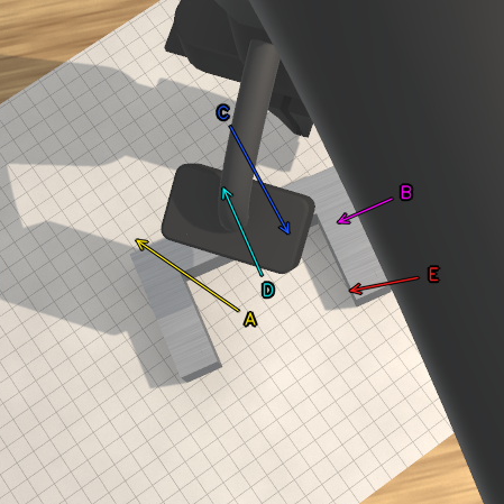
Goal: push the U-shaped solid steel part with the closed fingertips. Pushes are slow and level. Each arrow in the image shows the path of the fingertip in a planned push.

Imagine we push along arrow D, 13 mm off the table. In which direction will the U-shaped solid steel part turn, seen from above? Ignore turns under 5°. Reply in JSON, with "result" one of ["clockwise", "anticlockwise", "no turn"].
{"result": "no turn"}
